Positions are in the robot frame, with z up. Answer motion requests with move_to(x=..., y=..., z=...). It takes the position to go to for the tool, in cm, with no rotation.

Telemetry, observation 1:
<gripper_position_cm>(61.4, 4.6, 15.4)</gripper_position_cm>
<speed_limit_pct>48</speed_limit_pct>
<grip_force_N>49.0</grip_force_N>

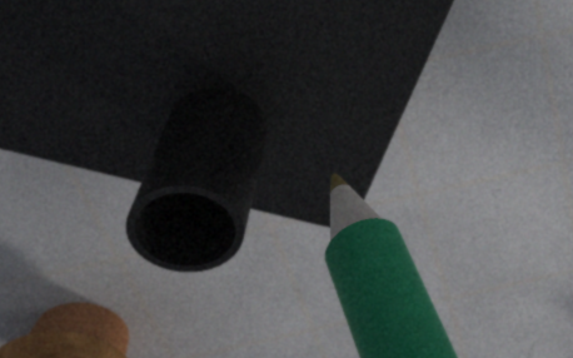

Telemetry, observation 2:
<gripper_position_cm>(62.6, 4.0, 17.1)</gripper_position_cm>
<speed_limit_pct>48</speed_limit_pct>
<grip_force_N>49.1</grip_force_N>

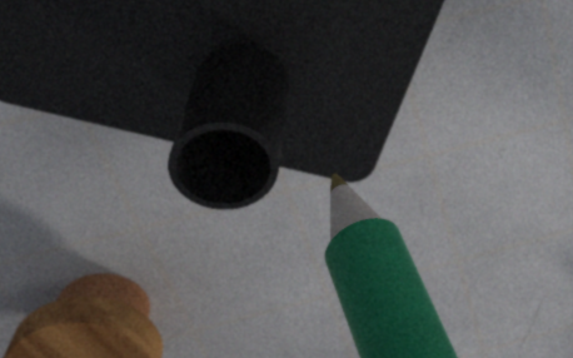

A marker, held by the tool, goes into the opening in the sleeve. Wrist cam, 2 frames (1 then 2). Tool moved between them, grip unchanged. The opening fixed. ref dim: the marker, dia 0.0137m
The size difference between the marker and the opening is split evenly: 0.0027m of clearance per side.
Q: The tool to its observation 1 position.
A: move_to(x=61.4, y=4.6, z=15.4)
